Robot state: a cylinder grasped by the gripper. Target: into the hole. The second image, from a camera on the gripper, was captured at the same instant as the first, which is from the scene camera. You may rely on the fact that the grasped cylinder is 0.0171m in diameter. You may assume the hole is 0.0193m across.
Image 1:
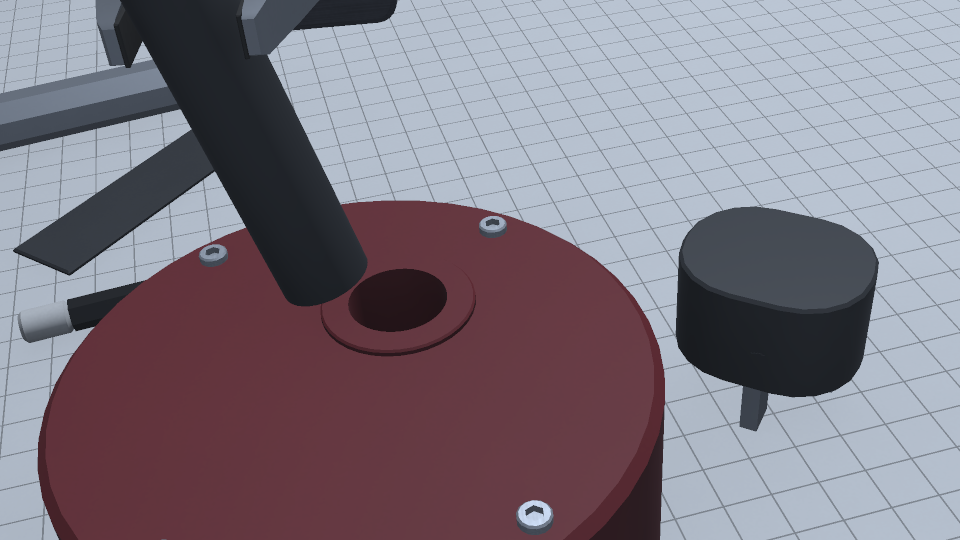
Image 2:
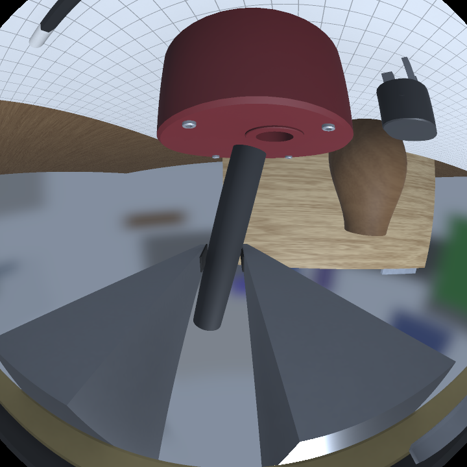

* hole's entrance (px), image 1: (397, 299)
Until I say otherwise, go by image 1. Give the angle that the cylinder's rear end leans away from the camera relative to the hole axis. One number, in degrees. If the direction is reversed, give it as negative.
4
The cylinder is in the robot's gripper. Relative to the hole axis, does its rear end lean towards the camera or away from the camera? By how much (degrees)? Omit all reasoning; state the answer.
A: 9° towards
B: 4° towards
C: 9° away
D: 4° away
D
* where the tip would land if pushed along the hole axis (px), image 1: (331, 306)
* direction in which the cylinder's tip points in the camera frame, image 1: [0.32, 0.76, 0.56]
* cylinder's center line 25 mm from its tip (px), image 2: (237, 197)
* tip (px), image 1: (325, 276)
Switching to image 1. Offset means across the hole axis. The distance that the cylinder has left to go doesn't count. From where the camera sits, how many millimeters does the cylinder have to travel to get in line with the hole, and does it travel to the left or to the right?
12.8 mm, to the right
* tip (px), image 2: (249, 150)
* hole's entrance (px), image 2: (274, 137)
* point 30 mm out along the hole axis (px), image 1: (378, 169)
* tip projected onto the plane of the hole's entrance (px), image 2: (249, 136)
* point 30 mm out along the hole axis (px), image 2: (275, 194)
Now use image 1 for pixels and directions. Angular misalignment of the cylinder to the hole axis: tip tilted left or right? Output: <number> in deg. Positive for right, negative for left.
14
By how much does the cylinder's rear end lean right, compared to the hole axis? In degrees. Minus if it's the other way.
-14
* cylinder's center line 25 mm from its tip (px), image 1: (269, 169)
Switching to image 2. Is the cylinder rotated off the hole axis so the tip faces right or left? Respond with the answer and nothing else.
right
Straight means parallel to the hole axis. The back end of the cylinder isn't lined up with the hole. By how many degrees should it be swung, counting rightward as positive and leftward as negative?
+14°
